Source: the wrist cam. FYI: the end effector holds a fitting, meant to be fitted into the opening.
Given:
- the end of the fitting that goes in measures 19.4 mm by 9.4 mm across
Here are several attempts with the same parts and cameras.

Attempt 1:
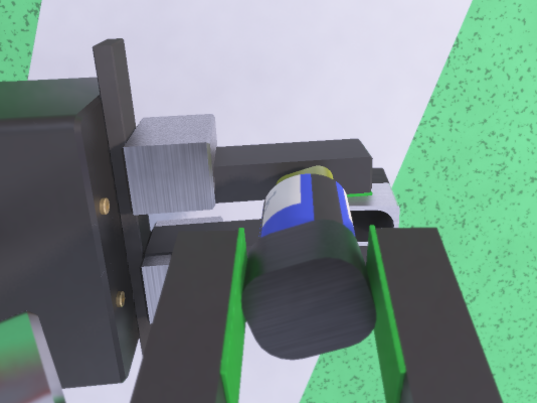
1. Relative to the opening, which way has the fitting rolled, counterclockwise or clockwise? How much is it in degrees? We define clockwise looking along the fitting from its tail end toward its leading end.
counterclockwise, 18.1 deg
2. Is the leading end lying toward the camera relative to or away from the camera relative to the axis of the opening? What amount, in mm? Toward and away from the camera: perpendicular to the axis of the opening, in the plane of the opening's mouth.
toward, 18.8 mm
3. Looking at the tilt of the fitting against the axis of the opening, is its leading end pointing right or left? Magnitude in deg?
left, 0.6 deg
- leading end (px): (304, 182)

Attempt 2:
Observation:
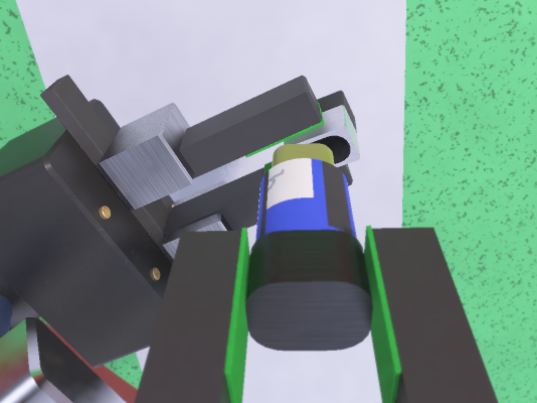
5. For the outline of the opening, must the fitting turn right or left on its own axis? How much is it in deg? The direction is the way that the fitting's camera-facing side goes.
left, 23.7 deg
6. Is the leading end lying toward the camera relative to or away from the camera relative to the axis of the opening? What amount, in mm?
toward, 11.4 mm
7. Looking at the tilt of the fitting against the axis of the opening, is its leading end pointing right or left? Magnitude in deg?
left, 3.4 deg
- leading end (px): (302, 155)
